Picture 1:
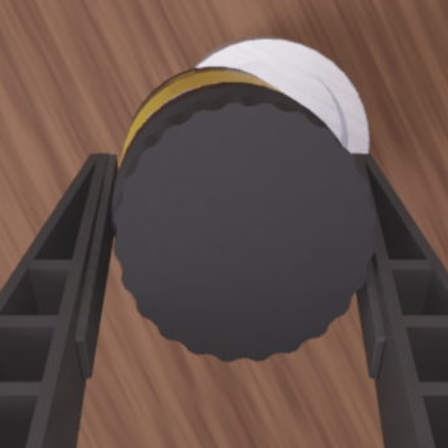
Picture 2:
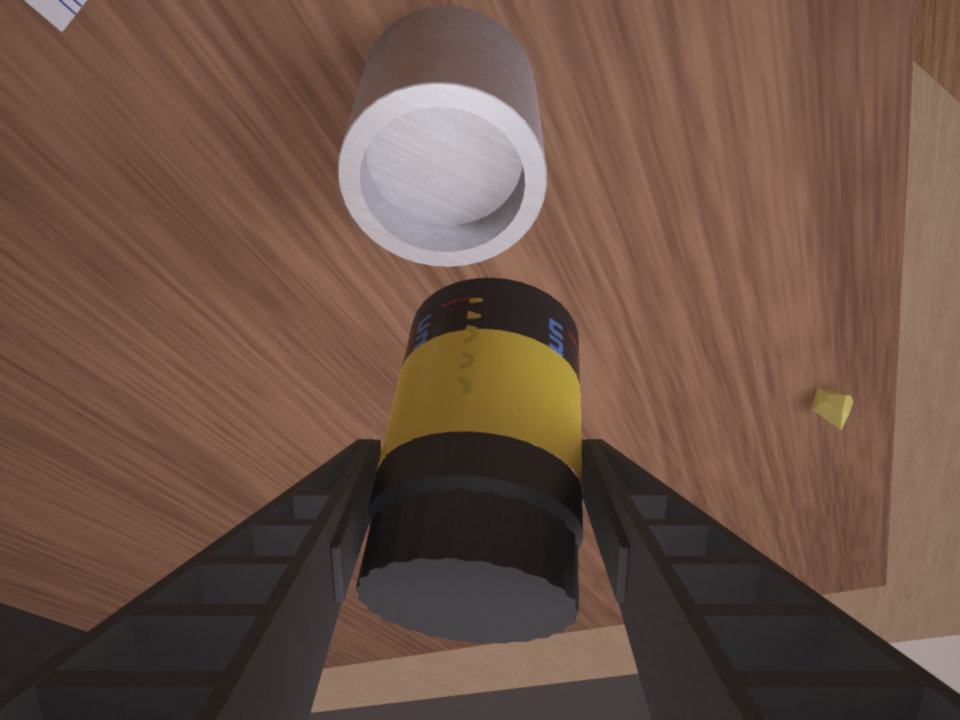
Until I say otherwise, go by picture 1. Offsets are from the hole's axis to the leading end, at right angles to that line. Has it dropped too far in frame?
No
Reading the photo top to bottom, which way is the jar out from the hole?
Toward the top
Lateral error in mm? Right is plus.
-15.0 mm
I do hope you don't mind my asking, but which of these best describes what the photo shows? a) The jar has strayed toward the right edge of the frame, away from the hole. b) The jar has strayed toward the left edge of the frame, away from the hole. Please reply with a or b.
b
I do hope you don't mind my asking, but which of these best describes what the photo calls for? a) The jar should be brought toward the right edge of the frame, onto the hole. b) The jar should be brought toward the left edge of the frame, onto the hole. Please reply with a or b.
a
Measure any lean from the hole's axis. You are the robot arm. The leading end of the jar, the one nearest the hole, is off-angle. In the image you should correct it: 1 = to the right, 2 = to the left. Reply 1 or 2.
1
